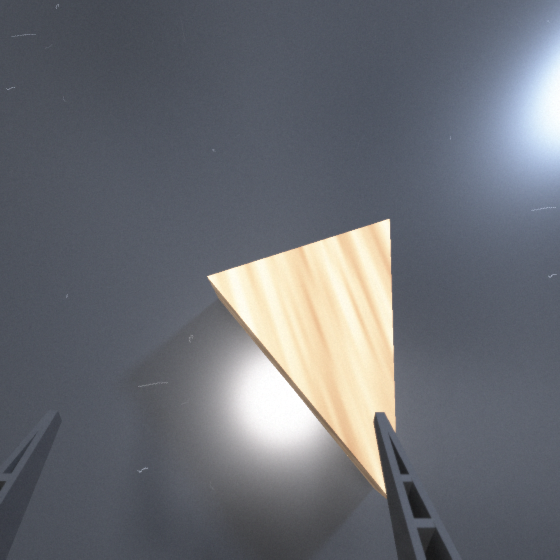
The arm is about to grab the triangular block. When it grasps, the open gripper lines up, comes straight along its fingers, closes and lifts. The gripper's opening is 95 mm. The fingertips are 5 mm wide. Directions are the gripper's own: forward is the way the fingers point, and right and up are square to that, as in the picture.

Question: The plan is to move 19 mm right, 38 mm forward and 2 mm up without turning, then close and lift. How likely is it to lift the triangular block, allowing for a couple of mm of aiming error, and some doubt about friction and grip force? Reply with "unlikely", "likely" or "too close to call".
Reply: likely

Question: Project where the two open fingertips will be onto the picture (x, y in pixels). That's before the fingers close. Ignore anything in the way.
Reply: (153, 328) and (407, 330)
